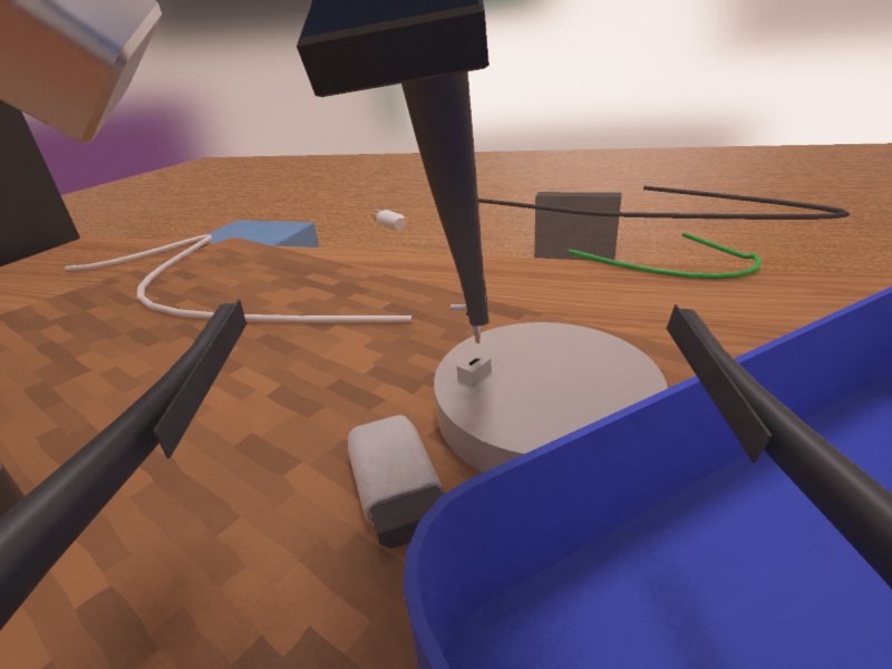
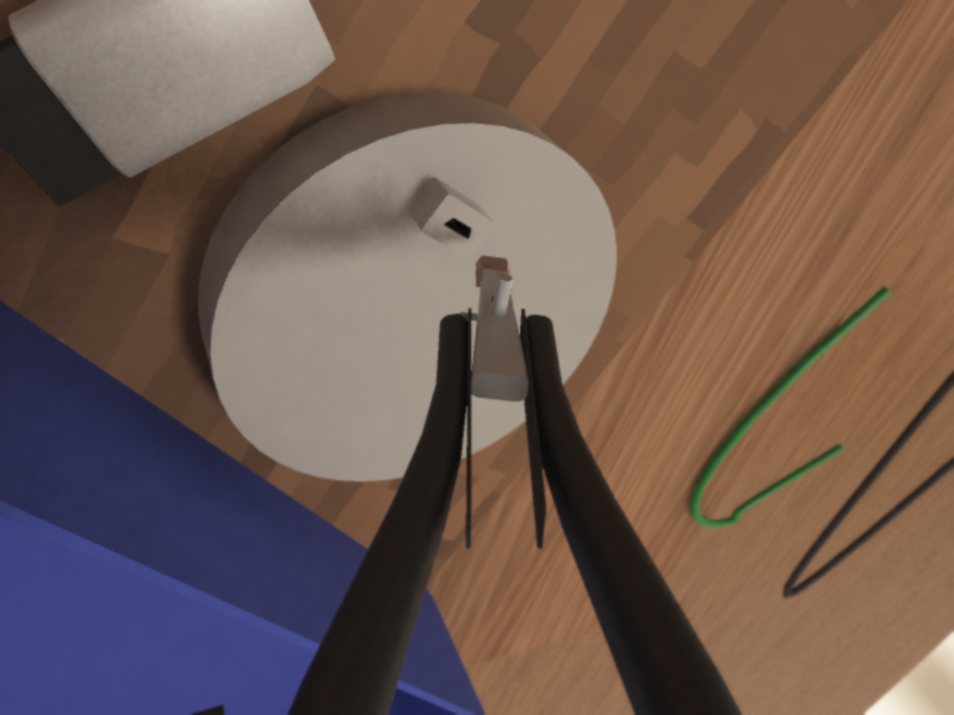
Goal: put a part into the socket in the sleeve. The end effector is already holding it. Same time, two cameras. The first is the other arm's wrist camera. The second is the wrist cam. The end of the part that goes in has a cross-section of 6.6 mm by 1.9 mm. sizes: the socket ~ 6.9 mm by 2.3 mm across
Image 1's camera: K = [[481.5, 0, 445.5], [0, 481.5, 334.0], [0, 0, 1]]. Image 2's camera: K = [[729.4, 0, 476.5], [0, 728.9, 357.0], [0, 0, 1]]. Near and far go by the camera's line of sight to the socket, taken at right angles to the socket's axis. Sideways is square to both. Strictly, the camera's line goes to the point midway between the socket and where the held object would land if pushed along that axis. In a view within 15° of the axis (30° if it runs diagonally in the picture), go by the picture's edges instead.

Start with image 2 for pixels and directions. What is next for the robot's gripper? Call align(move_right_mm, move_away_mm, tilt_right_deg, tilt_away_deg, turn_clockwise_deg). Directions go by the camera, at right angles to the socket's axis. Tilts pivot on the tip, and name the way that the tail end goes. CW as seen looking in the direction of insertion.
align(-0.9, -3.4, 17, 18, 32)
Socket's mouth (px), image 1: [473, 361]
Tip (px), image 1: [478, 338]
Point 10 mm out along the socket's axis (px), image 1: [472, 341]
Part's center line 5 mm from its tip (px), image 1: [476, 331]
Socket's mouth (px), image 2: [459, 227]
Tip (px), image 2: [493, 261]
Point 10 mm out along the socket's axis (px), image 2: [481, 254]
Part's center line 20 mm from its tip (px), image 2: [496, 319]
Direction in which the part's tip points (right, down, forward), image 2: [-0.01, -0.59, 0.81]
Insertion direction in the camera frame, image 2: [-0.41, -0.61, 0.68]
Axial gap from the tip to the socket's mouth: 10 mm
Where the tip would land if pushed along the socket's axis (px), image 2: [471, 235]
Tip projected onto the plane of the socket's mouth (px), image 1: [479, 357]
